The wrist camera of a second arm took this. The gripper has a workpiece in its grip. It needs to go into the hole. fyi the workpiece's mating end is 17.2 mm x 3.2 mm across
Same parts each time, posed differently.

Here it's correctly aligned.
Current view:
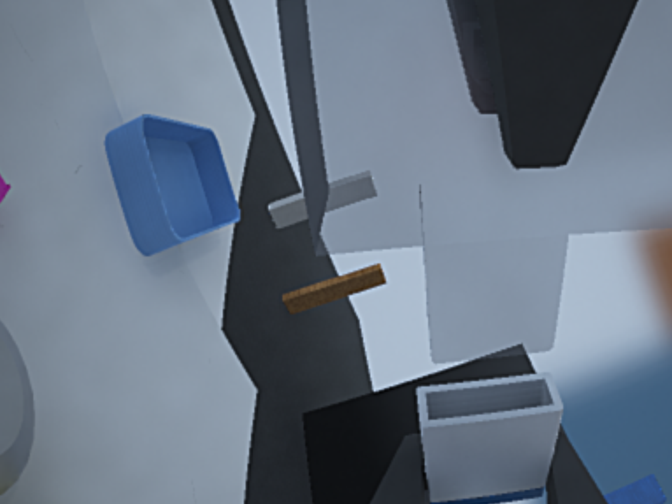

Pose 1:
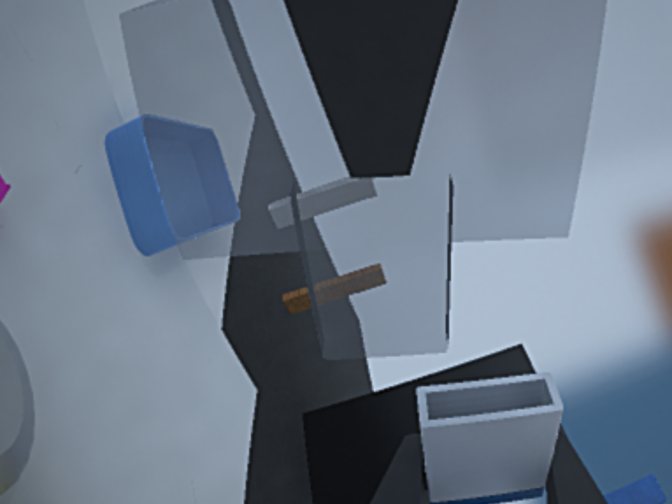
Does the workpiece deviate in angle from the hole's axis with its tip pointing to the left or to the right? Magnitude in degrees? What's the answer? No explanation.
Left, 3°
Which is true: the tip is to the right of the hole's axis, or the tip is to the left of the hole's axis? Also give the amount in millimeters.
Left, 14.8 mm
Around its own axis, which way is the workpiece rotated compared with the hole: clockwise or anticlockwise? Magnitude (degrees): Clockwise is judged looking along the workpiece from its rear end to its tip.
0°
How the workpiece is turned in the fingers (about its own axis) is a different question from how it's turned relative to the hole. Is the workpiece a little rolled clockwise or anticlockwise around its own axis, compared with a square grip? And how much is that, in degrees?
0°
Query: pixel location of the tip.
[385, 348]
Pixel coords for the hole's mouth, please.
[489, 399]

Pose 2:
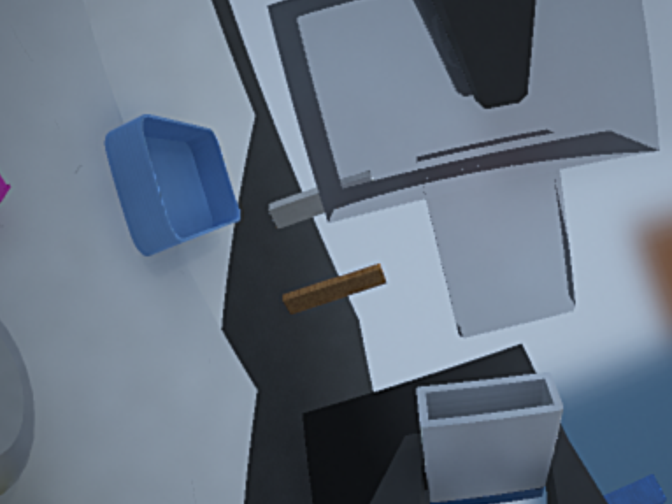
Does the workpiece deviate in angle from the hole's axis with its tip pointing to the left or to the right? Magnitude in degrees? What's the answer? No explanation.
Right, 12°
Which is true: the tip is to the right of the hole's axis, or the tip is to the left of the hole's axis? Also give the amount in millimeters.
Right, 3.3 mm
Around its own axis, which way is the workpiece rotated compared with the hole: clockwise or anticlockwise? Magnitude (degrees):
0°
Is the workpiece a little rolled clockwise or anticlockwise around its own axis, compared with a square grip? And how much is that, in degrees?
0°
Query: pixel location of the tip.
[516, 319]
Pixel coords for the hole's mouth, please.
[489, 399]

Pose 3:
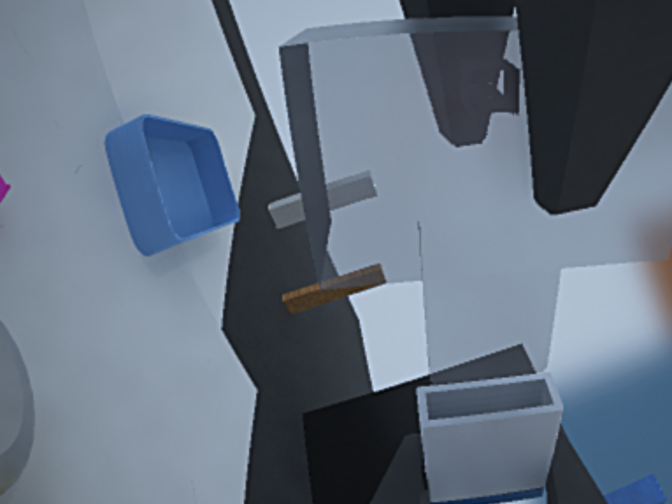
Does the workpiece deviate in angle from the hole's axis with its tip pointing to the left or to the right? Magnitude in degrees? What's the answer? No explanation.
0°
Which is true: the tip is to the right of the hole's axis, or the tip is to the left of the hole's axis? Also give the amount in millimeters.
Left, 0.4 mm
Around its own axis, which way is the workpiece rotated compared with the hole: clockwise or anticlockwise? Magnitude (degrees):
0°
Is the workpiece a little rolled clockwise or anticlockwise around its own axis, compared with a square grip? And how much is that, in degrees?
Clockwise, 19°
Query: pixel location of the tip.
[487, 370]
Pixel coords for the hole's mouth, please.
[489, 399]

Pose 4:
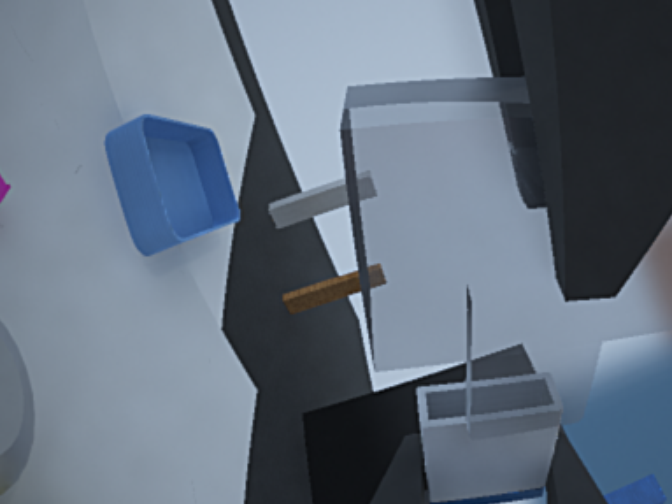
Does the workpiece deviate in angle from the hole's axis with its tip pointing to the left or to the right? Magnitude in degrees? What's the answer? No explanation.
0°
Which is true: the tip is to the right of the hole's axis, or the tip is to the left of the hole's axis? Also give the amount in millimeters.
Right, 5.7 mm
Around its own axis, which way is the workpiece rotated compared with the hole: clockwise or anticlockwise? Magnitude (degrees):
Anticlockwise, 2°
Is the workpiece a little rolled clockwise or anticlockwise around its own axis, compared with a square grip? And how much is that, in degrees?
Anticlockwise, 5°
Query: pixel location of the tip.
[524, 423]
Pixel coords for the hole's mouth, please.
[489, 399]

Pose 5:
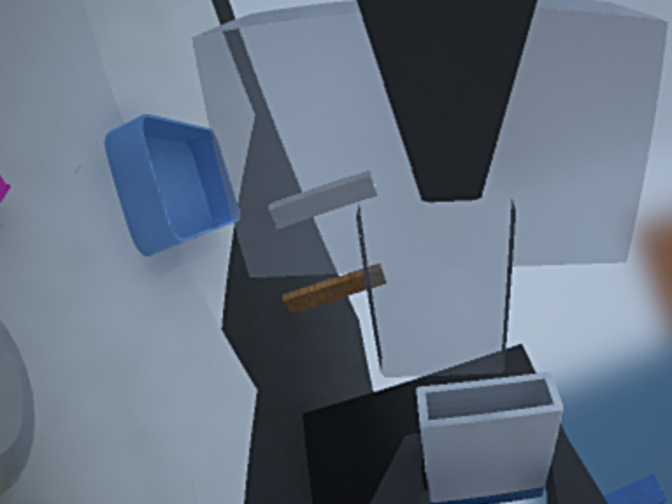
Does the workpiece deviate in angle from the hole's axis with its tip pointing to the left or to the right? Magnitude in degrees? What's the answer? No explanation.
0°
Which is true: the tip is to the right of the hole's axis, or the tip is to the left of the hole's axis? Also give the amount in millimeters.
Left, 6.9 mm
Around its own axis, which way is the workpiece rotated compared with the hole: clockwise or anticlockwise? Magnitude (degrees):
Clockwise, 5°
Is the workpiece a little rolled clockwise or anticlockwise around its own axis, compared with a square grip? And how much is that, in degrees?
0°
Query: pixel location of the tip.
[442, 367]
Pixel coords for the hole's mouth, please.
[489, 399]
